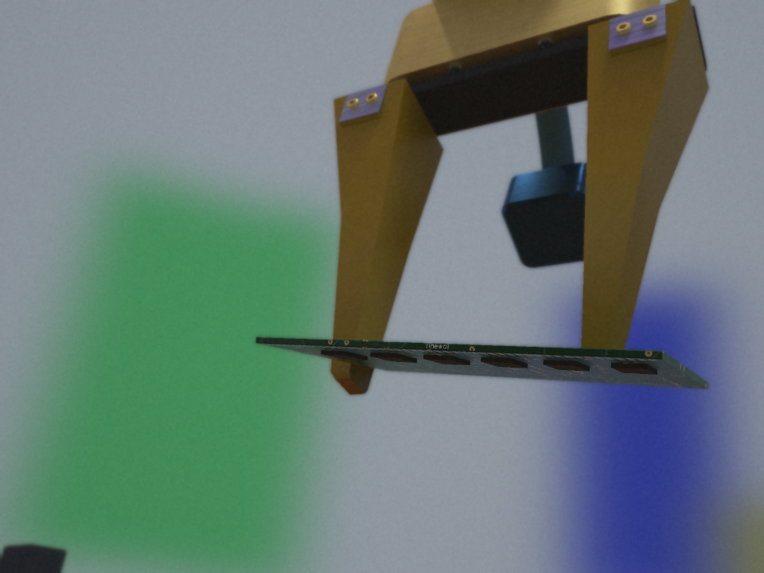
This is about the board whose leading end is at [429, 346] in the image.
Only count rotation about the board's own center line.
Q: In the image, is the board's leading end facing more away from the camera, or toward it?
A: Toward
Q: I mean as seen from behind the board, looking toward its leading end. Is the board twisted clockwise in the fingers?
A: No
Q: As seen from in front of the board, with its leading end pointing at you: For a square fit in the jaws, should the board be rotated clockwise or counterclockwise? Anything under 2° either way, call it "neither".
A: Counterclockwise
